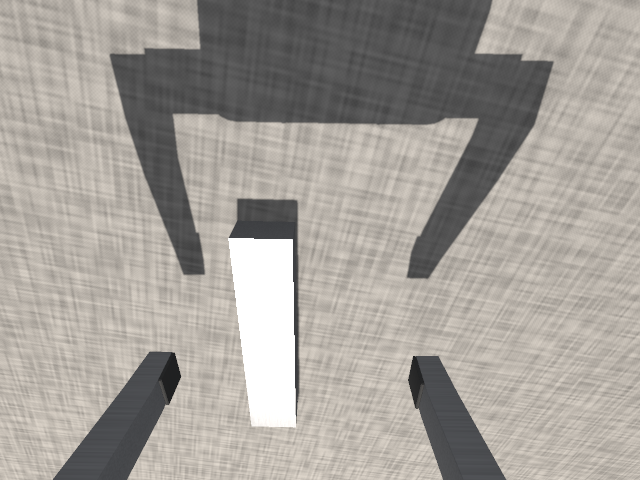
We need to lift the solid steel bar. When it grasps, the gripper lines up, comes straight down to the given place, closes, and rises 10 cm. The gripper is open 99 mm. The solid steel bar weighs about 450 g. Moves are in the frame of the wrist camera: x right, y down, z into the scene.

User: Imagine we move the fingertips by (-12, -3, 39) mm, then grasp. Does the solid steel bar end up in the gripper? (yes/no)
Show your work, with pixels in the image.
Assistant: Open fingertips: (187, 332) and (369, 335)
Their height above the table: 5 mm
Way in: clear.
The fingers overlap it by 12 mm from their tips.
Width at the pads: 27 mm
Once gripped, the pads press on it head-on.
Weight: about 450 g
Center of mass: (270, 337), 1 mm horizontally from the middle of where it's gripped
The pads can hold that.
Answer: yes
